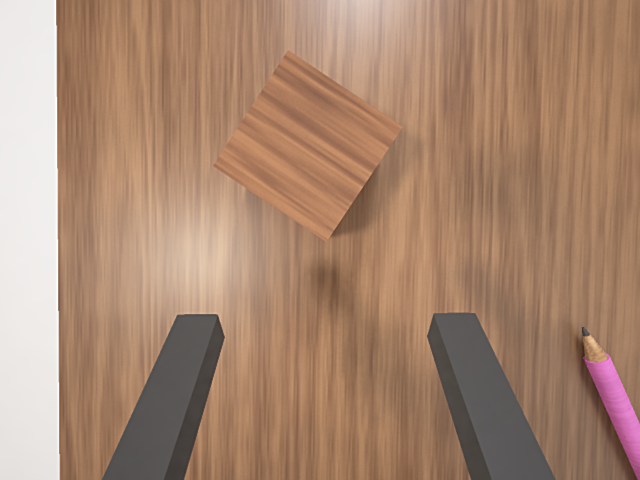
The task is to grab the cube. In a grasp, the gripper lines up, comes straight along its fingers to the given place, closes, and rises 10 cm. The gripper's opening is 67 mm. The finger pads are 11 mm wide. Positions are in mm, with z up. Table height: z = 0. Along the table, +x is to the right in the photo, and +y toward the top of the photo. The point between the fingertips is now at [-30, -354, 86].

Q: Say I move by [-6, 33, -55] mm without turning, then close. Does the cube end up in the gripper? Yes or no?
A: No

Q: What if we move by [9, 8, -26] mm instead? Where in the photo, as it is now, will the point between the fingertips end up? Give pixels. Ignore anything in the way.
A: [347, 283]

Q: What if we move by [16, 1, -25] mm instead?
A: [365, 303]
